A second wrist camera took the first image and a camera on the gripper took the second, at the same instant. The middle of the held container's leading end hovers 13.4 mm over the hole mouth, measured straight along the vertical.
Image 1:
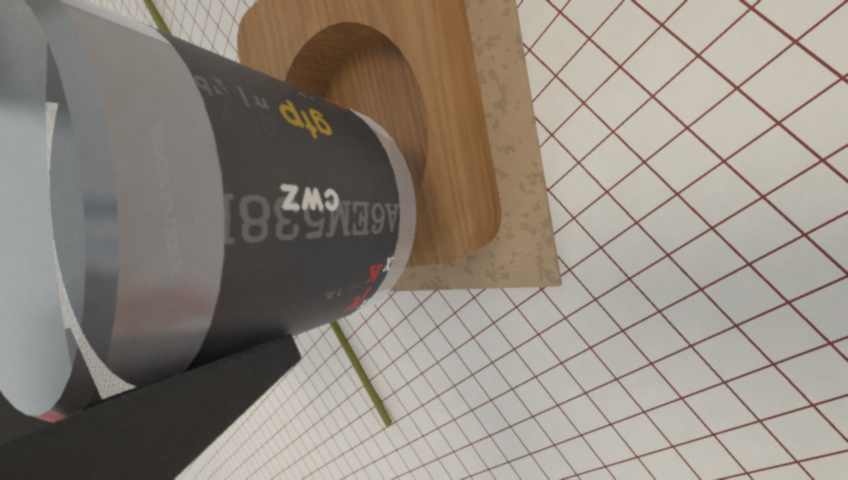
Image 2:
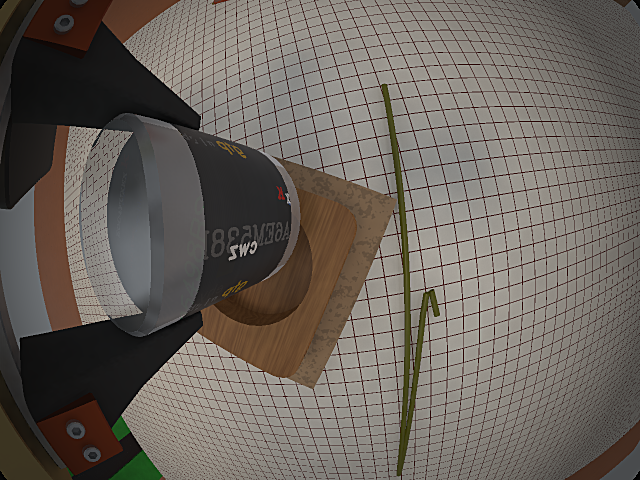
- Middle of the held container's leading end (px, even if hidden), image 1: x=332, y=214
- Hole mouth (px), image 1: x=340, y=142
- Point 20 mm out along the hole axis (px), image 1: x=288, y=139
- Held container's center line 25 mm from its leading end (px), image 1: x=260, y=213
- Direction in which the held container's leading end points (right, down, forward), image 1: [0.47, -0.07, 0.88]
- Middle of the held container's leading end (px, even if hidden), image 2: x=241, y=216
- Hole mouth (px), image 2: x=246, y=261
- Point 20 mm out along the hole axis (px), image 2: x=226, y=268
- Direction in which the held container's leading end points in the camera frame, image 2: [0.34, -0.12, 0.93]
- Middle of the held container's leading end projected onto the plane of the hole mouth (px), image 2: x=254, y=216
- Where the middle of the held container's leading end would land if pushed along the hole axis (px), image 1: x=363, y=209
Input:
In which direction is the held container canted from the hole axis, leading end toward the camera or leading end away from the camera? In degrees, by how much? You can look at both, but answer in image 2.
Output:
9.4° toward
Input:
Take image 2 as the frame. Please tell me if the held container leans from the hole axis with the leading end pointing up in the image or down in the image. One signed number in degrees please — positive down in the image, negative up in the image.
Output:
-2.6
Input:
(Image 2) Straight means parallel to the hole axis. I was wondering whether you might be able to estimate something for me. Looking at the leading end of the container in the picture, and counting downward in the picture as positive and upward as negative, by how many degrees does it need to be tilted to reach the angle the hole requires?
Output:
+2.6°
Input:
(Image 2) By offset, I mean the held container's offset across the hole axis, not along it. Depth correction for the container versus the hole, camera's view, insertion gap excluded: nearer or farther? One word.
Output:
farther
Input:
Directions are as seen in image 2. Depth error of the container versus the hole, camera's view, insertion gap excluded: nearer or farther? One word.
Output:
nearer
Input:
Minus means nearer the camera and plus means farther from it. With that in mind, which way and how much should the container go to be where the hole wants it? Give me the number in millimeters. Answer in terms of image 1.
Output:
+7.9 mm
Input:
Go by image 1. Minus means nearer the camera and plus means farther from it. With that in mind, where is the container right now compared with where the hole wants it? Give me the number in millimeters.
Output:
-7.9 mm
